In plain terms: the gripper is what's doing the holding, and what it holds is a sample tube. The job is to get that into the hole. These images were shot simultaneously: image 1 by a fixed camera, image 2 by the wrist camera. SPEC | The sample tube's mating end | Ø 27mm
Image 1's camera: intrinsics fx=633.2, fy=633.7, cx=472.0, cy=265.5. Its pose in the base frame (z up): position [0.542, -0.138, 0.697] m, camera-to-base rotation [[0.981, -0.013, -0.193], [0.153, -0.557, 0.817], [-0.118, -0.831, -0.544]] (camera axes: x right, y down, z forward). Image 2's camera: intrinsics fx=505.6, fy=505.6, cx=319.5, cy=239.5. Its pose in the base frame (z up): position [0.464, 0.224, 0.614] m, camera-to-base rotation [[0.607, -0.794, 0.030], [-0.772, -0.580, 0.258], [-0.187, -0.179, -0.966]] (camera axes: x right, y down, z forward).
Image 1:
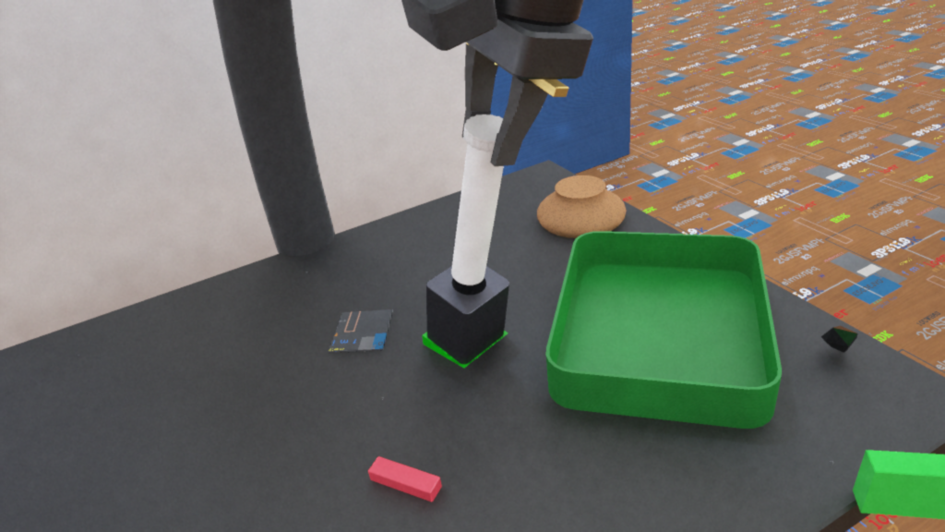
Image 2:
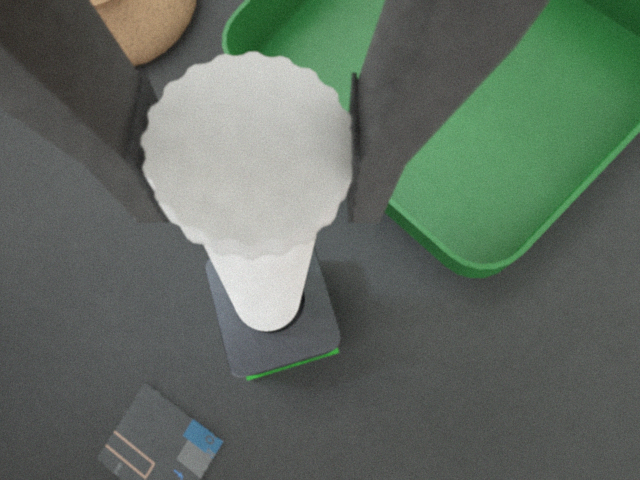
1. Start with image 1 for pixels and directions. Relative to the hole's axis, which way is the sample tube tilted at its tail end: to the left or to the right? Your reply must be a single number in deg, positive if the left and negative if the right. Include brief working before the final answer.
Tip at (467, 274)
50 mm back along its center line: (474, 227)
If it were straight, that would be at (470, 226)
The difference has a component of 4.5 px to the right
At about 1.31 px/mm, that's 4.5 / 1.31 = 3.4 mm
Its tail end leans asin(3.4 / 50) = 4° that way, so its tip points to the left
So: -4
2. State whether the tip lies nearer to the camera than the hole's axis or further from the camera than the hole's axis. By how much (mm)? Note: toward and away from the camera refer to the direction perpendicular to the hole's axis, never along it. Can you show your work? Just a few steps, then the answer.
Tip at (467, 274), hole at (469, 282)
Gap along the axis ≈ 9.3 mm
Pushed straight in, it lands at (467, 282)
Its miss has a component of 0.6 px further from the camera
Scale that way ≈ 0.83 px/mm
Offset = 0.6 / 0.83 = 0.7 mm
So: 0.7 mm further
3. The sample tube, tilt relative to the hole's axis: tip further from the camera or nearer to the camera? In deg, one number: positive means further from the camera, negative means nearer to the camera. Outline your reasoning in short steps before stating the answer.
If it were straight, the sample tube would be seen about 47° from end-on
It's seen about 46° from end-on
Its tail end leans 47 - 46 = 1° nearer to the camera, so its tip points further from the camera
So: 1
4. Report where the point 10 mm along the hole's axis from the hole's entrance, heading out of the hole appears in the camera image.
(469, 274)
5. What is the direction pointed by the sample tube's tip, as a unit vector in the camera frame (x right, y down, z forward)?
[-0.11, 0.72, 0.68]
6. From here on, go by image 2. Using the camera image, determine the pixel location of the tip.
(267, 298)
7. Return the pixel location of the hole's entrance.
(272, 299)
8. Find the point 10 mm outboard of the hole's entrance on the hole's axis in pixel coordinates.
(270, 296)
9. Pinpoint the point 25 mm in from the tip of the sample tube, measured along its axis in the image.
(266, 286)
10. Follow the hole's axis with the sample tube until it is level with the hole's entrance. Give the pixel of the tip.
(268, 301)
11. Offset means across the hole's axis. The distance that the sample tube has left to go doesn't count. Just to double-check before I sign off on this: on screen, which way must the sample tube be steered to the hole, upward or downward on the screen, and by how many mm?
Upward, 0.8 mm
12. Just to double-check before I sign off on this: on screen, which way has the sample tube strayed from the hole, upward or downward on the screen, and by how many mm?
Downward, 0.8 mm
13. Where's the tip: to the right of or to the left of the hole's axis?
Left
